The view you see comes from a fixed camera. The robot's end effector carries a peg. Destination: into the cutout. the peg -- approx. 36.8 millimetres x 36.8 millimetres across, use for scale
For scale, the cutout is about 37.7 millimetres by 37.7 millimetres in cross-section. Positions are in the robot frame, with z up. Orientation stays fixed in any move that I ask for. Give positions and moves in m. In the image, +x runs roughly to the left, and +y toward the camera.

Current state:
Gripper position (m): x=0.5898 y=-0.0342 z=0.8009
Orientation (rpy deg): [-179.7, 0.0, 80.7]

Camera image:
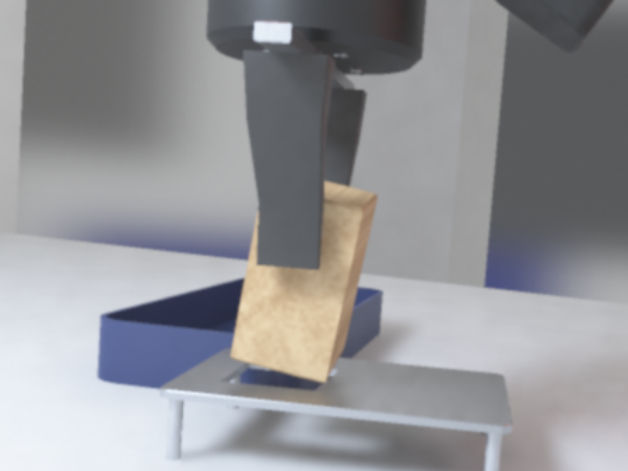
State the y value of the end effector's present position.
-0.0342 m

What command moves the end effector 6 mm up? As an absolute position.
x=0.5898 y=-0.0342 z=0.8069

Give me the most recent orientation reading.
[-179.7, 0.0, 80.7]
